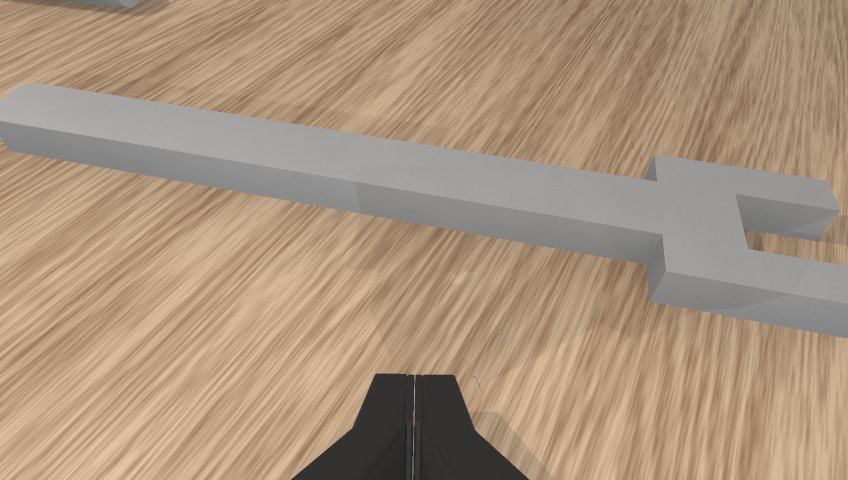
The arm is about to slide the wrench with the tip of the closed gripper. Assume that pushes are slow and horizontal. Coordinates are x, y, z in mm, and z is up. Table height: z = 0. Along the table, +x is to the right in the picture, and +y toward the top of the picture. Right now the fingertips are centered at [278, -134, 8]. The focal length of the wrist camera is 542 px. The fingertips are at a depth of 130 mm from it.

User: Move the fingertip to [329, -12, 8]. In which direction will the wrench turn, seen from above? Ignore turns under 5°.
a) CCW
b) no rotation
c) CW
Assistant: a

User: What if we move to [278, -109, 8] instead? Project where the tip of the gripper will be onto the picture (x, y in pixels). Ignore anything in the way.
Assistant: [415, 315]

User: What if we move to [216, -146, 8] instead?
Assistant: [139, 449]

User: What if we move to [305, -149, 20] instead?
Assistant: [545, 449]

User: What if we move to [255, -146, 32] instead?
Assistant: [297, 407]

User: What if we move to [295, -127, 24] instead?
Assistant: [488, 346]

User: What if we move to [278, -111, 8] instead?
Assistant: [415, 321]

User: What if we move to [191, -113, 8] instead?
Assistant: [86, 324]
